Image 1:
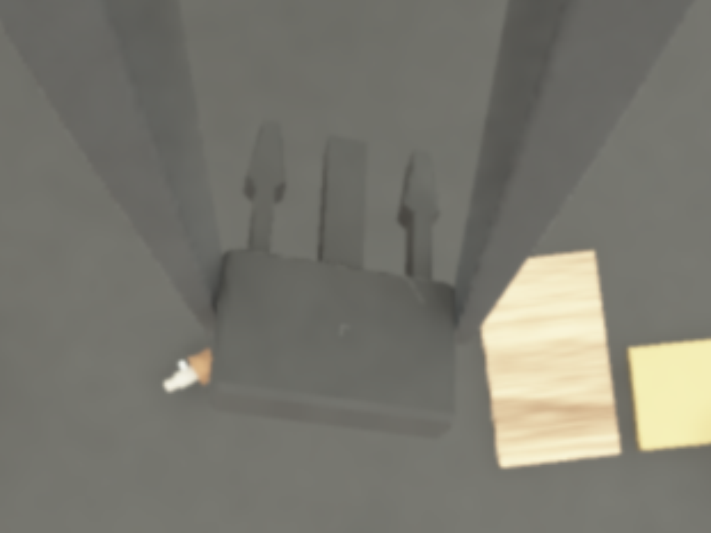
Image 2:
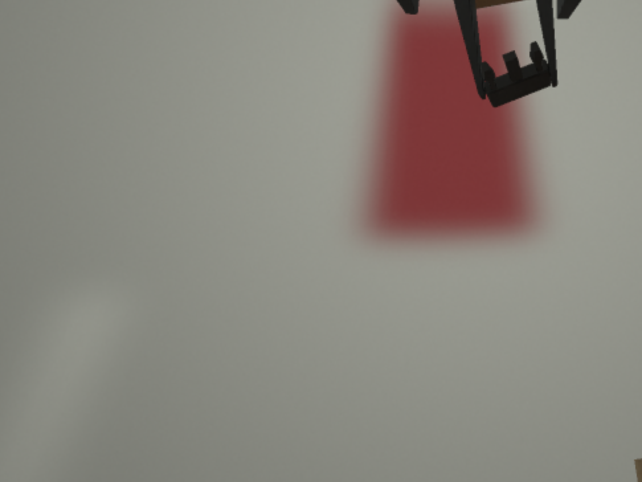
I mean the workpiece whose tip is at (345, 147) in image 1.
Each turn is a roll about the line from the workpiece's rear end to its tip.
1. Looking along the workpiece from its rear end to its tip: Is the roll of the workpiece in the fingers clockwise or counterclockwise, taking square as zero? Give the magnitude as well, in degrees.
12° clockwise

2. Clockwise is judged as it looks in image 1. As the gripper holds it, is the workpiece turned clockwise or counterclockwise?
clockwise

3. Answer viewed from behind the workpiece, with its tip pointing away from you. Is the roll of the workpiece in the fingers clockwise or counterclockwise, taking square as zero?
clockwise

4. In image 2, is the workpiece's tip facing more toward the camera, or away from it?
toward
